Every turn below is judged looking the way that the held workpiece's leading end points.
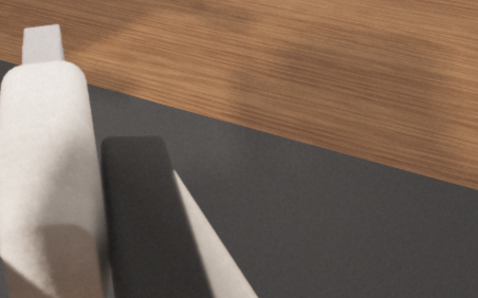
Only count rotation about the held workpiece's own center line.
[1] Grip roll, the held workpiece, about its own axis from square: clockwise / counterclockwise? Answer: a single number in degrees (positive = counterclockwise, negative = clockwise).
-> 6
